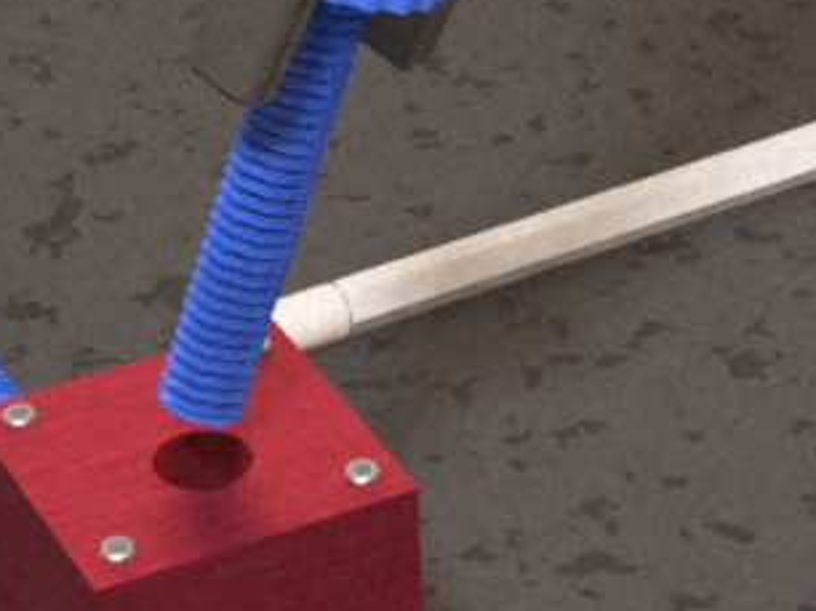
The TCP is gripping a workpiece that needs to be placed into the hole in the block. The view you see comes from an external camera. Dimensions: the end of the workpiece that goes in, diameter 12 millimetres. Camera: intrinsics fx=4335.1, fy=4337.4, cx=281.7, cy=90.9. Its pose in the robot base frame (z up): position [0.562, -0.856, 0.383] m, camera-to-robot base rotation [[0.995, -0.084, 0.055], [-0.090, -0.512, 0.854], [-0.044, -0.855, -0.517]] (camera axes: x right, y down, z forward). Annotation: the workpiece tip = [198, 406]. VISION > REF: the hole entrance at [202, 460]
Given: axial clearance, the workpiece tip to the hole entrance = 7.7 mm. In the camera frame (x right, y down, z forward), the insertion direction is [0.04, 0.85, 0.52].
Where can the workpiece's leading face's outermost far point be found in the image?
[194, 386]
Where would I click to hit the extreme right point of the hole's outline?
[253, 456]
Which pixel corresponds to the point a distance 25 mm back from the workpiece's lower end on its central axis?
[250, 238]
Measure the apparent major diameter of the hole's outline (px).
102 px
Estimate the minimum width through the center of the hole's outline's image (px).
60 px
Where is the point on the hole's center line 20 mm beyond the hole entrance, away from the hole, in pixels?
[194, 334]
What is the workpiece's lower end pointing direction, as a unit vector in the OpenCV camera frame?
[-0.28, 0.89, 0.36]
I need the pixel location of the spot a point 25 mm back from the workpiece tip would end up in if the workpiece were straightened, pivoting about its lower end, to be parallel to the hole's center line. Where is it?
[187, 246]
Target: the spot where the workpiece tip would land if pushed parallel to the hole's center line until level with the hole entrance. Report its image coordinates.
[201, 454]
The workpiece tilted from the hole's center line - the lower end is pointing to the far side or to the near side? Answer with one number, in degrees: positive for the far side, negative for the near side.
-8
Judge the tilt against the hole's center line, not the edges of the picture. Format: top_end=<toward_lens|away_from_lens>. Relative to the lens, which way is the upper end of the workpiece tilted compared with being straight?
top_end=away_from_lens
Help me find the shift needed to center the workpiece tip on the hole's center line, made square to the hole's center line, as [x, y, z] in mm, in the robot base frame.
[0.1, -1.4, 0.0]
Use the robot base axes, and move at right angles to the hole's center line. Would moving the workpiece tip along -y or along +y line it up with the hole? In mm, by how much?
-y, 1 mm
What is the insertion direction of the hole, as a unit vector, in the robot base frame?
[0.00, 0.00, -1.00]
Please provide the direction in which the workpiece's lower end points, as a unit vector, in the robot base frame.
[-0.33, -0.12, -0.94]
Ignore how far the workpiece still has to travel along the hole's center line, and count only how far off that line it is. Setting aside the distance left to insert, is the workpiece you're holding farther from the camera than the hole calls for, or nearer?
Farther
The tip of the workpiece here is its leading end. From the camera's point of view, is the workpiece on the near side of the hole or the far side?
The far side.
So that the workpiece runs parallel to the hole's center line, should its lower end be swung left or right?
right
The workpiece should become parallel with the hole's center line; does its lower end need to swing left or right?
right
